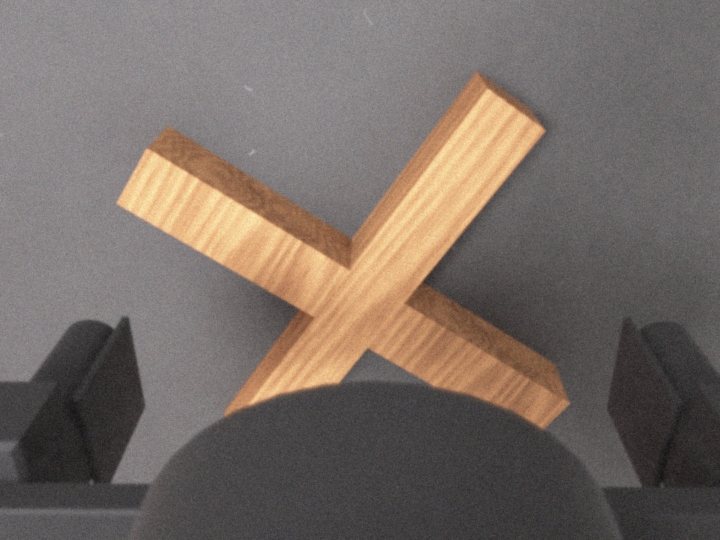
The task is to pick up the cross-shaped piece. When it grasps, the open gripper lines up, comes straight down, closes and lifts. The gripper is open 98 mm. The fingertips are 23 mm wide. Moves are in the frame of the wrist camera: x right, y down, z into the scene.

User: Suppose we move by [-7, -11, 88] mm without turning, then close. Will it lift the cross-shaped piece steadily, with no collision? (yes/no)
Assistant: yes
